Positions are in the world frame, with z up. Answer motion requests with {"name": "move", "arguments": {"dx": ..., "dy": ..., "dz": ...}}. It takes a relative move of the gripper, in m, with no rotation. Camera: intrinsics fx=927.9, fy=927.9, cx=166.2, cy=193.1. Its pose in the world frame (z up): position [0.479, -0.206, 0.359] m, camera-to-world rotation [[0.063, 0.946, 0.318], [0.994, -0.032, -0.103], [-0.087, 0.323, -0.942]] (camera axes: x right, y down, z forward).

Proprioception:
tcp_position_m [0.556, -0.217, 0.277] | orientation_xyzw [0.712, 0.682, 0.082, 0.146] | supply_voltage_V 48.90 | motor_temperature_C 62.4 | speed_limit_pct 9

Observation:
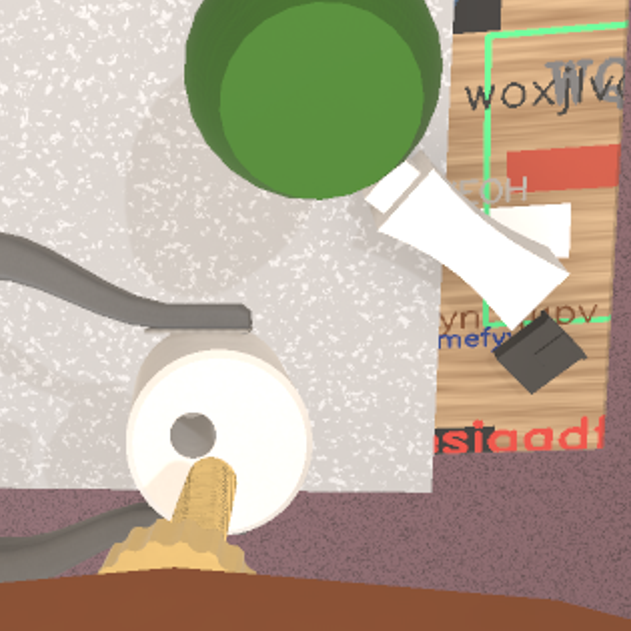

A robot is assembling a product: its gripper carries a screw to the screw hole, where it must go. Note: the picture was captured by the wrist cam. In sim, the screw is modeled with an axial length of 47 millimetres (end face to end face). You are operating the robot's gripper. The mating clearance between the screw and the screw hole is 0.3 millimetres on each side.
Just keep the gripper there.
{"name": "move", "arguments": {"dx": 0.000, "dy": 0.000, "dz": 0.000}}
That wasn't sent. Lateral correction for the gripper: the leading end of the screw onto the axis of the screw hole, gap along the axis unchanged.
{"name": "move", "arguments": {"dx": 0.000, "dy": -0.002, "dz": 0.000}}
